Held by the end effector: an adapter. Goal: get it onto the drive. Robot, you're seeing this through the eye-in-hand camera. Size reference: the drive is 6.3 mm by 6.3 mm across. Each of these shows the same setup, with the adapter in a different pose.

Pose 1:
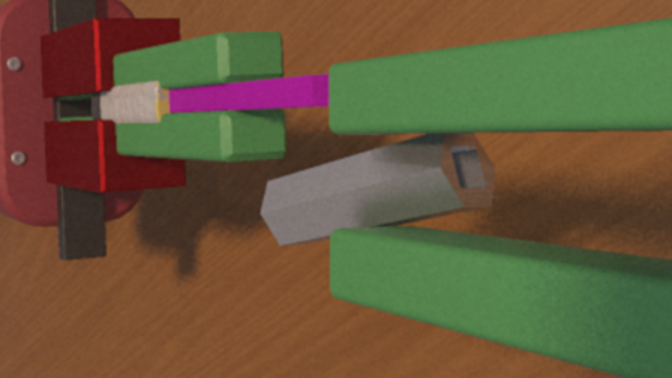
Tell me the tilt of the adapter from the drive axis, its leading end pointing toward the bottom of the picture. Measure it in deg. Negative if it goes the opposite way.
16
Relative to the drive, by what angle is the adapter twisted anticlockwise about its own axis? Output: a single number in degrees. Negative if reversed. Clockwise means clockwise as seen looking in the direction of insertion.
-3
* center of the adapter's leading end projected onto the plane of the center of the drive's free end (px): (278, 211)

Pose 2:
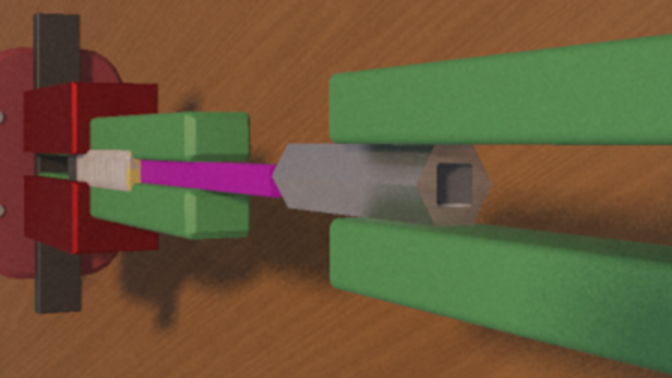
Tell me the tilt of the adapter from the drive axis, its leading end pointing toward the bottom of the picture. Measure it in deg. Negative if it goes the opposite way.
0
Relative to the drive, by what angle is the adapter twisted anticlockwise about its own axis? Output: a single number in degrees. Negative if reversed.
0
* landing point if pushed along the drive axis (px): (284, 174)

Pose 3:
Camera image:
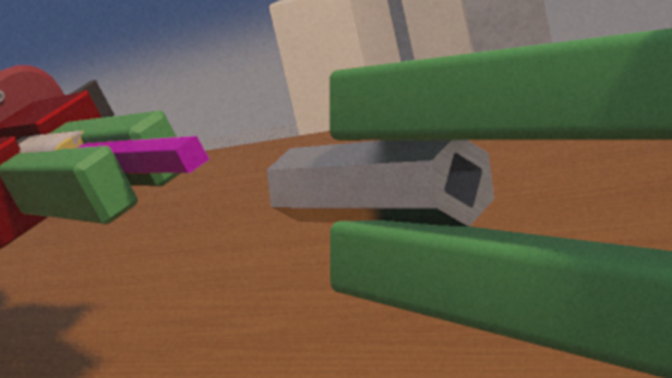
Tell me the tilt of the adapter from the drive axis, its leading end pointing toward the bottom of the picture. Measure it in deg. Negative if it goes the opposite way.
2
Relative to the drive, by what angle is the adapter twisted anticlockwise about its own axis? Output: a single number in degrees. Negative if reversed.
34
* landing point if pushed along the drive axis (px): (215, 183)

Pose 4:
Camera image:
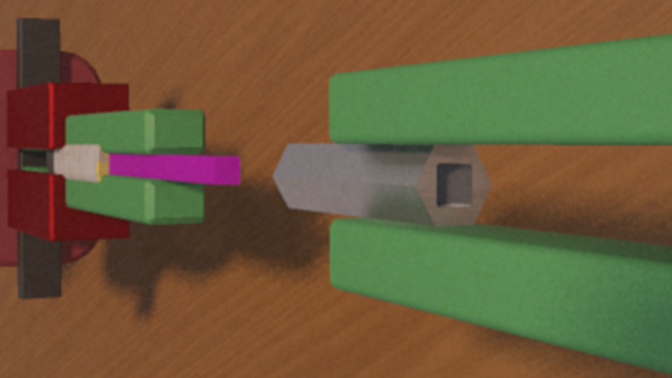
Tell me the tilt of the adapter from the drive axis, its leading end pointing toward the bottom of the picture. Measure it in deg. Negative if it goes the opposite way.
0
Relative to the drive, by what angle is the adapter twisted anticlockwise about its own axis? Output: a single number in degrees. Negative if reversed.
0
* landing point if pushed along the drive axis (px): (227, 170)

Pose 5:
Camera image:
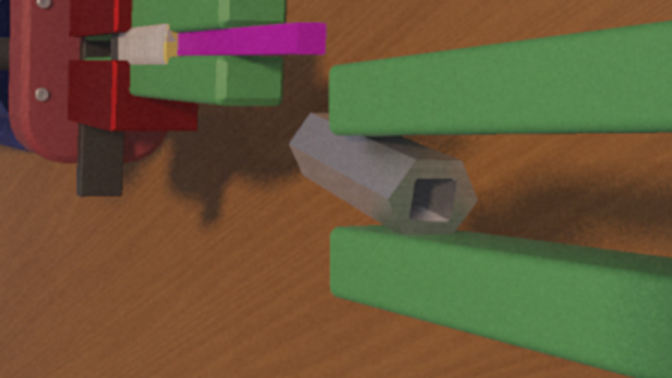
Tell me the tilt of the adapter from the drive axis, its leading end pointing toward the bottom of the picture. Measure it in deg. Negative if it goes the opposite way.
-8
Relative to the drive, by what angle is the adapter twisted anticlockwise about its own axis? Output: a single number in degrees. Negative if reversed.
0
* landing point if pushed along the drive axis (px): (302, 140)

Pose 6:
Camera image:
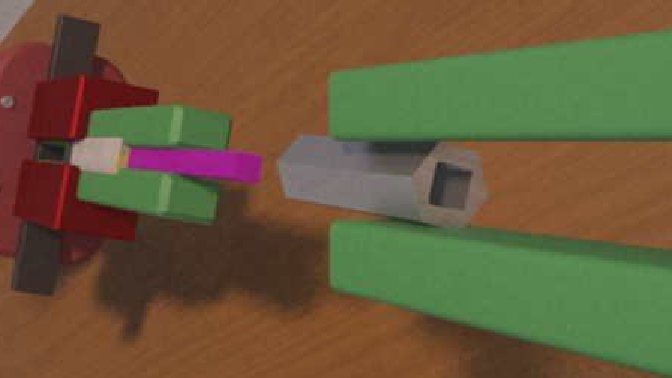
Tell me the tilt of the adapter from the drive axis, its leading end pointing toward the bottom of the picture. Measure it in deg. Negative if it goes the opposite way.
-2
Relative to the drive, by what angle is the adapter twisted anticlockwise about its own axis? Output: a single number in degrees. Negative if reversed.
-2
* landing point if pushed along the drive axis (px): (233, 165)

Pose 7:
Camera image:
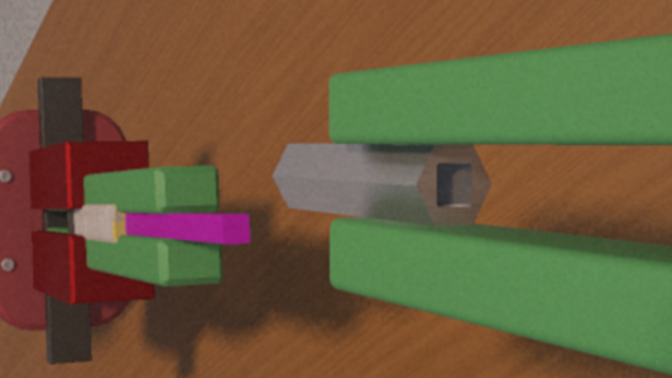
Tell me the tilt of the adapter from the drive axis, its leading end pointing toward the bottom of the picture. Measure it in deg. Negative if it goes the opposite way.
-4
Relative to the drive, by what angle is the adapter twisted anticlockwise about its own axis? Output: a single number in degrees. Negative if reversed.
0
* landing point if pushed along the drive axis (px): (246, 178)

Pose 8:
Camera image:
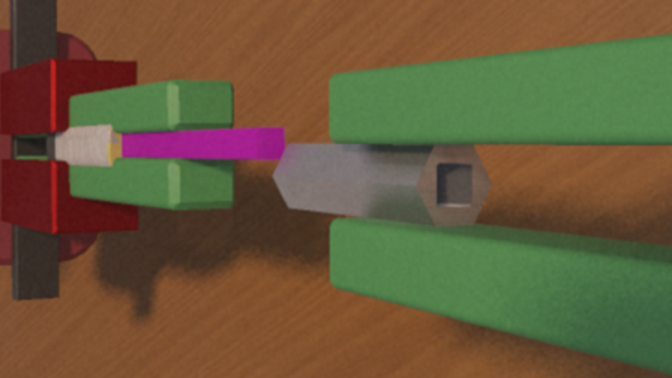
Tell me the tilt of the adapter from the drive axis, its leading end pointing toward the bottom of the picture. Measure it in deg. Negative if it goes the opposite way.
-1
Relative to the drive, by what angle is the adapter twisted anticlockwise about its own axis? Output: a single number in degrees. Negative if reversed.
0
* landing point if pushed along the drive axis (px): (290, 174)
